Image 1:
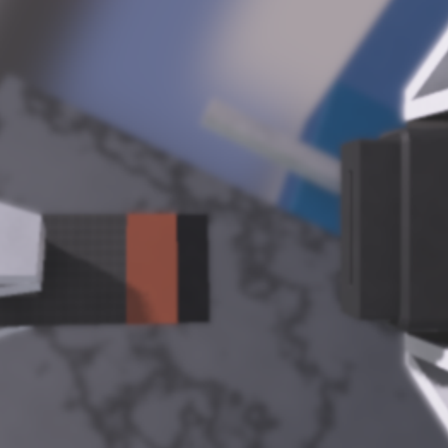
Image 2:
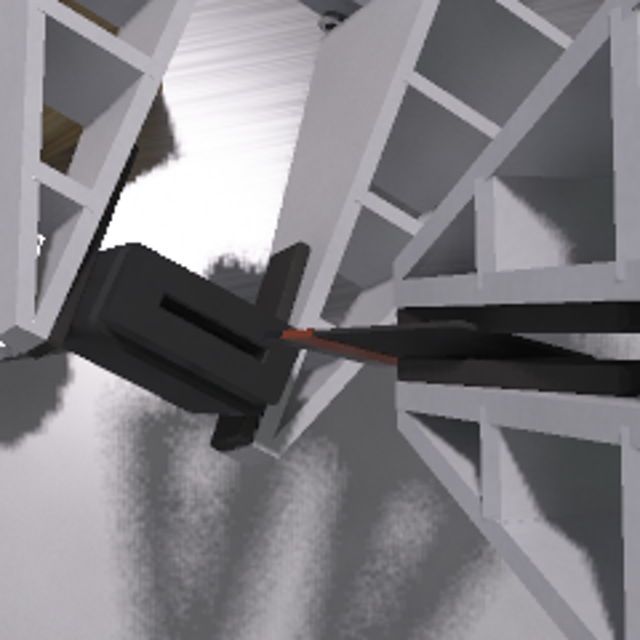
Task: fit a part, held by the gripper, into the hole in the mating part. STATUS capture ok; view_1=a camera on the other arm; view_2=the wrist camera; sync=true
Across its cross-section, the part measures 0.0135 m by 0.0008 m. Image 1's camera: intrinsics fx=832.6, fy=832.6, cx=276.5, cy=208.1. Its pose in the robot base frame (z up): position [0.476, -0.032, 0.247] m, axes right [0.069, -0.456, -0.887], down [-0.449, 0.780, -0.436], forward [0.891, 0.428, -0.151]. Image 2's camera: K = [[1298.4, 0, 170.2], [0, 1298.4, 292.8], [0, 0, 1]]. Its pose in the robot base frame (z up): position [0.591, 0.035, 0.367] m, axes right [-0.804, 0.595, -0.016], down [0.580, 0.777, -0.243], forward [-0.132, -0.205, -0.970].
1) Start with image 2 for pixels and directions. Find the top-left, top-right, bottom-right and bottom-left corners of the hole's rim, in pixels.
(165, 295), (267, 350), (262, 361), (160, 306)

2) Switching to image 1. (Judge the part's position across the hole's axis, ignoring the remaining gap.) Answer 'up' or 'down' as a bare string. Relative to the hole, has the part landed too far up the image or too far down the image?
down

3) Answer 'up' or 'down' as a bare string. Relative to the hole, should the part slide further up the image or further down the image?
up

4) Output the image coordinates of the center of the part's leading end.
(209, 267)

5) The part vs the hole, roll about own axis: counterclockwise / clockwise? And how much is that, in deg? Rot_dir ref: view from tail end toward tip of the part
14 deg counterclockwise

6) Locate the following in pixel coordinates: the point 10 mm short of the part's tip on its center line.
(126, 268)

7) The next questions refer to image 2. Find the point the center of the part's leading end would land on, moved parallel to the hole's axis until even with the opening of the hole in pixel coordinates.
(245, 352)

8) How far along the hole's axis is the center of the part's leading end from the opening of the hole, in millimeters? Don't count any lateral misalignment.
17.6 mm

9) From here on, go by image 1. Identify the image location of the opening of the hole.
(349, 229)

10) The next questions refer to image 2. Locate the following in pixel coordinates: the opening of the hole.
(214, 328)

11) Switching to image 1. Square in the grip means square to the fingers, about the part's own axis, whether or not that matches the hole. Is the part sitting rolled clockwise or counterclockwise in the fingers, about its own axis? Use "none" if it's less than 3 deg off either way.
Clockwise

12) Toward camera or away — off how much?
1.0 mm away from the camera.

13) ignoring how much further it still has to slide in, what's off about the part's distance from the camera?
it's too far

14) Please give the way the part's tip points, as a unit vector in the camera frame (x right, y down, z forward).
[0.98, 0.00, 0.17]

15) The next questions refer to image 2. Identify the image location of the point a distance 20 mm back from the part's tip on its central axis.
(432, 345)

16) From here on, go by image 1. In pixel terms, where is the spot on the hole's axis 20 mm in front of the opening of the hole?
(190, 229)

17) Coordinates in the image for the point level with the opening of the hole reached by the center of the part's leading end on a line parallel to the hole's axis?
(348, 265)

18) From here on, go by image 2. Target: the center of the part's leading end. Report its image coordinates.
(321, 349)

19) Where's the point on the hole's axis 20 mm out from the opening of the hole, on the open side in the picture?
(298, 321)
